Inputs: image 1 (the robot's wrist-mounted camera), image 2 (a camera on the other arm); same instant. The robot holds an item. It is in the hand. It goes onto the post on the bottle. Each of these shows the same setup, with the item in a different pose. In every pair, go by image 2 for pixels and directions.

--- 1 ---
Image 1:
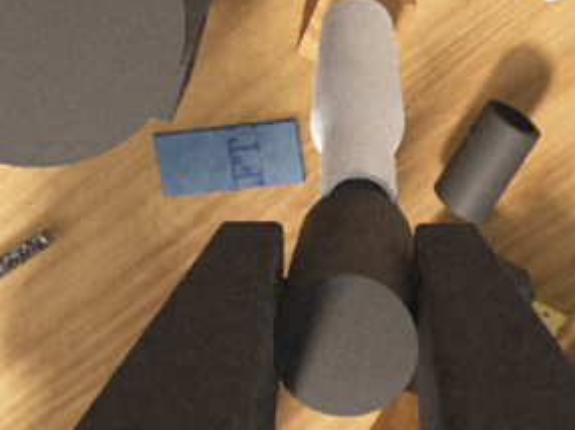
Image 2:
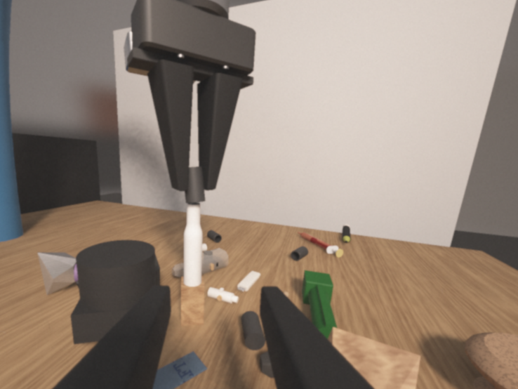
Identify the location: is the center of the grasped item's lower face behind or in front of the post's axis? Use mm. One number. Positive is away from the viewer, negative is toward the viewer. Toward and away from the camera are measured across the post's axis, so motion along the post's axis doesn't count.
-4.3
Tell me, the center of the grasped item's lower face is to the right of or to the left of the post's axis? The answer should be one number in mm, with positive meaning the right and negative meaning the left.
1.6
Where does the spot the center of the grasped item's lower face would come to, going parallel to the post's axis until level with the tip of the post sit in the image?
[195, 204]

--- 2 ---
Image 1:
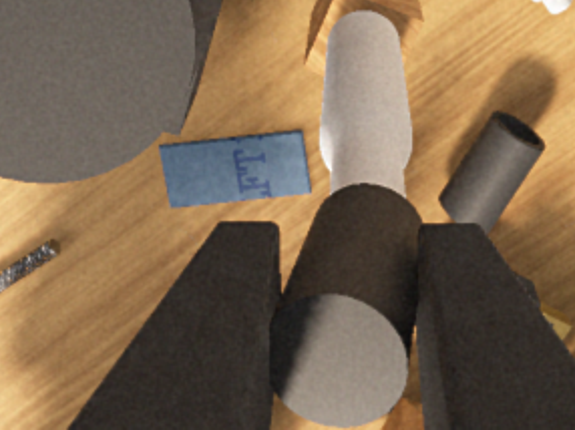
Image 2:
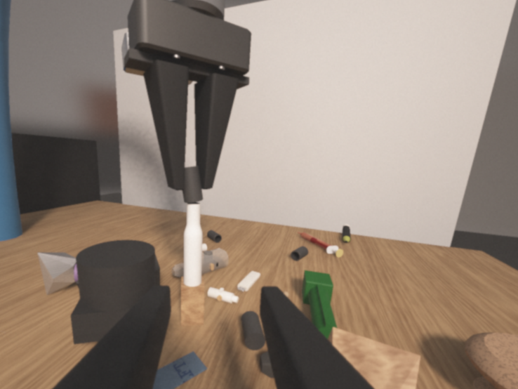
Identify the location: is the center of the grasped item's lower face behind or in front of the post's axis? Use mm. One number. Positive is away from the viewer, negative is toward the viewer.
0.0
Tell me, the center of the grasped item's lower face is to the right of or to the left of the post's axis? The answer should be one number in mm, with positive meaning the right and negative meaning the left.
0.0
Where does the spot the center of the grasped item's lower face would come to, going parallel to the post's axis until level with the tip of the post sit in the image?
[193, 203]

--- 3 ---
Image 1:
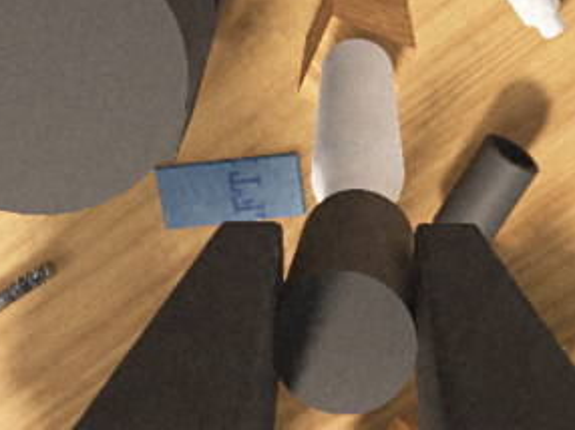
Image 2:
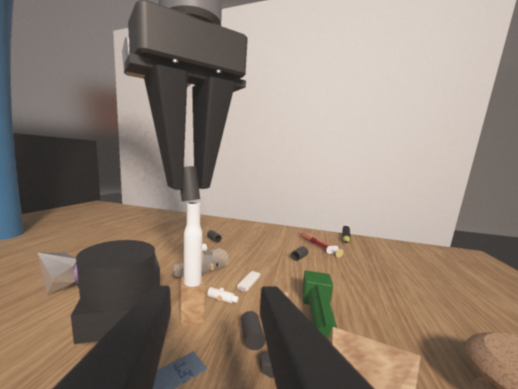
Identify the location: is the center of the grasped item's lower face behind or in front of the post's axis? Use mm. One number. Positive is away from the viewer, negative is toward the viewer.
4.5
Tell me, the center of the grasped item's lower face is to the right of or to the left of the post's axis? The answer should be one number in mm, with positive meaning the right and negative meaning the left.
-2.2
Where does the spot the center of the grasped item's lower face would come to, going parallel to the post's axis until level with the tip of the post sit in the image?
[191, 202]
